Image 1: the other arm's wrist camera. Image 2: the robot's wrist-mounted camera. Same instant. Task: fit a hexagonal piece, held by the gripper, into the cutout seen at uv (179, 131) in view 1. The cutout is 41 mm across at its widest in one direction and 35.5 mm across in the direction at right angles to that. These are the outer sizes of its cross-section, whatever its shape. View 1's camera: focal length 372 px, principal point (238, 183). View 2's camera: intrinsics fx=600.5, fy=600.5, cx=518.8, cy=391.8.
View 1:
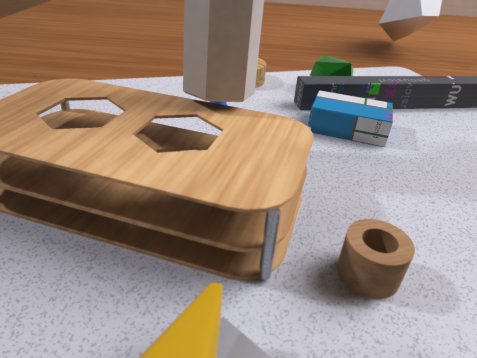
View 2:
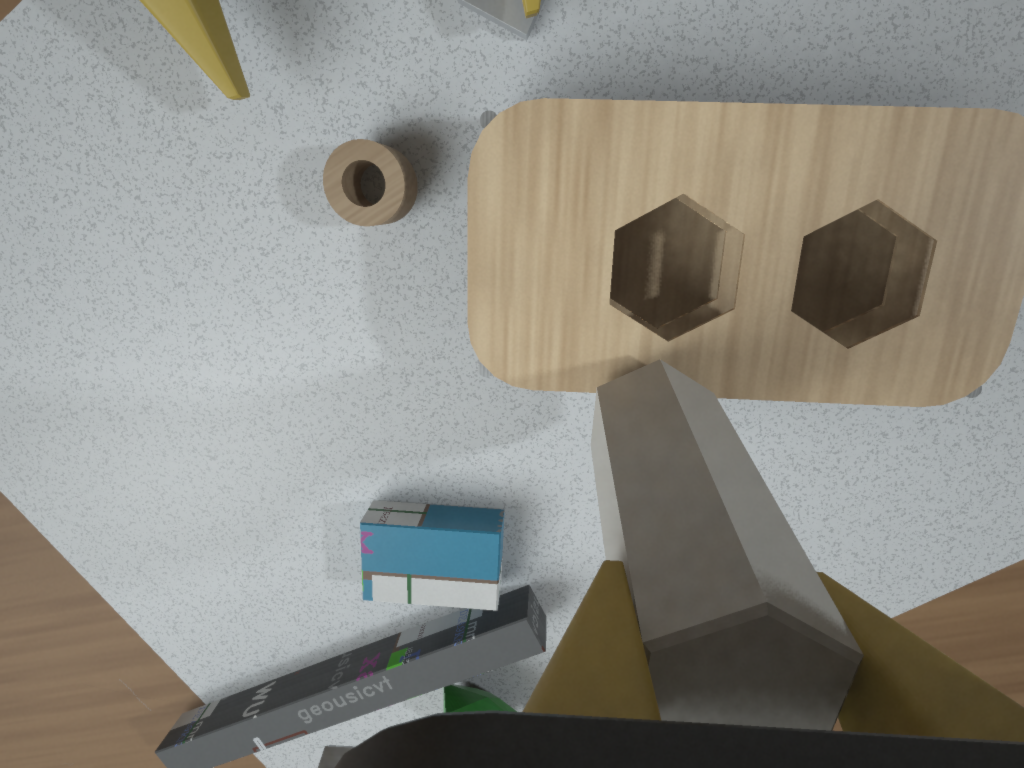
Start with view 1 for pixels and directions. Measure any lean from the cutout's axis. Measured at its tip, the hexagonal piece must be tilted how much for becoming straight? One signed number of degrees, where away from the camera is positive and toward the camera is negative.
+8°

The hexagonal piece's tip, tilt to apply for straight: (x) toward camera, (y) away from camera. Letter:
y

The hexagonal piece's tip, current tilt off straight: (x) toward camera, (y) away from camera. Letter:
x

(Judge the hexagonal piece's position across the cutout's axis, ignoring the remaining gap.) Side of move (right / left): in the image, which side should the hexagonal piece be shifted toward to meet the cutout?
Left

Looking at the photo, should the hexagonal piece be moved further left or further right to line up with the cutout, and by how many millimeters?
Further left, 19.7 mm

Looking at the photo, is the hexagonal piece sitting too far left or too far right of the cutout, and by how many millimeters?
Too far right, 19.7 mm

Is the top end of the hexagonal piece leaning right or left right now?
Right

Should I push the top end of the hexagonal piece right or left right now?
Left

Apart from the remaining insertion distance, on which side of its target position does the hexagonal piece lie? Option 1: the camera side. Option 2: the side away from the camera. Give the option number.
2

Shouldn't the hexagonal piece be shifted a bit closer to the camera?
Yes
